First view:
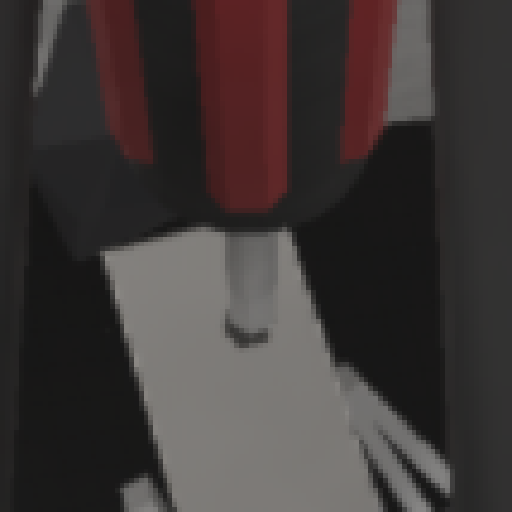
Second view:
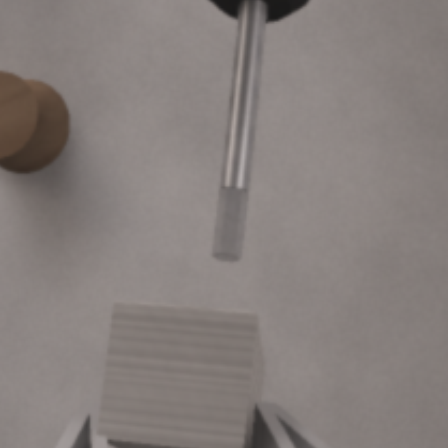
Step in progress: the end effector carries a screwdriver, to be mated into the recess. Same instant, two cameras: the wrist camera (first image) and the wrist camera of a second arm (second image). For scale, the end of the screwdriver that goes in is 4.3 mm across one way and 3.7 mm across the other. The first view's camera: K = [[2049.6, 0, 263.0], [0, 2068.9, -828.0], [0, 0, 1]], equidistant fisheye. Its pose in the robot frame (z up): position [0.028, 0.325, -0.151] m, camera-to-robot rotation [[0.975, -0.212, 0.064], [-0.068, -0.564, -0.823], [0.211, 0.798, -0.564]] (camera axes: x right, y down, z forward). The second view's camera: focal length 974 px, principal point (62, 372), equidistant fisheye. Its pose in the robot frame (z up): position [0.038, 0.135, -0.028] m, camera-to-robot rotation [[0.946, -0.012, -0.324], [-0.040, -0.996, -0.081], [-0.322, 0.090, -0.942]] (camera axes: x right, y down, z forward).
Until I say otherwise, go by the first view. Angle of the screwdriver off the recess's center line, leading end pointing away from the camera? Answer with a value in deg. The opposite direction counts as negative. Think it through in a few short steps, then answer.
Leading end at (253, 313)
50 mm back along its center line: (246, 82)
If it were straight, that would be at (227, 76)
The difference has a component of 7.5 px towards the camera
At about 13.25 px/mm, that's 7.5 / 13.25 = 0.6 mm
Its back end leans asin(0.6 / 50) = 1° that way, so its leading end points away from the camera
Answer: +1

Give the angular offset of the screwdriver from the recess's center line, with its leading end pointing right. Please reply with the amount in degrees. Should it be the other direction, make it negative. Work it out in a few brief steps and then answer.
Leading end at (253, 313)
50 mm back along its center line: (246, 82)
If it were straight, that would be at (227, 76)
The difference has a component of 18.3 px right
At about 15.0 px/mm, that's 18.3 / 15.0 = 1.2 mm
Its back end leans asin(1.2 / 50) = 1° that way, so its leading end points left
Answer: -1

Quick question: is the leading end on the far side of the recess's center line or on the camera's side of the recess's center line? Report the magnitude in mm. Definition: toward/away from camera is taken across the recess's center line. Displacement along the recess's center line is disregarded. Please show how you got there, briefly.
The first view: leading end at (253, 313), recess at (248, 324)
The second view: leading end at (226, 258), recess at (219, 342)
Let g be the gap along the axis, d the offset away from the first view's camera, and s the offset to the right in the first view
s ≈ 0.6 mm
In the first view it looks 0.9 mm out along the axis: 0.32 g + 0.95 d = 0.9
In the second view it looks 11.8 mm out along the axis: 0.98 g - 0.18 d + 0.05 s = 11.8
Solving: g = 11.5 mm, d = -2.9 mm
Answer: camera's side, 2.9 mm
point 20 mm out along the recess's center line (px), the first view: (239, 251)
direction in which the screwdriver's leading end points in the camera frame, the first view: [0.01, 0.77, 0.64]
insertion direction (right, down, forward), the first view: [0.03, 0.77, 0.64]
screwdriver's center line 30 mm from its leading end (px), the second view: (247, 67)
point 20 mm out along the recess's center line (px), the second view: (232, 208)
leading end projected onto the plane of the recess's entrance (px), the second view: (218, 338)
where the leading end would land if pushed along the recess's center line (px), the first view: (257, 352)
